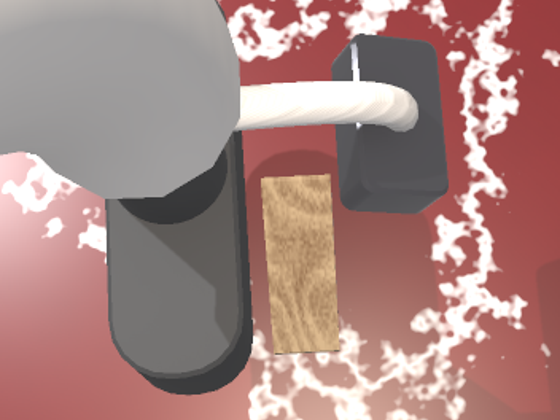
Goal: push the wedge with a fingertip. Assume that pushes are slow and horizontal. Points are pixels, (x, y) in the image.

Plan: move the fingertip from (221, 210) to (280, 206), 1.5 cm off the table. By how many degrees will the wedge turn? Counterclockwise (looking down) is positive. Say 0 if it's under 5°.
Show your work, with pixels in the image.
In the image, it goes mostly right.
The center of mass is at (301, 249).
The push's line passes above the center of mass.
Pushing right, above the center of mass, turns it clockwise.
Answer: -9
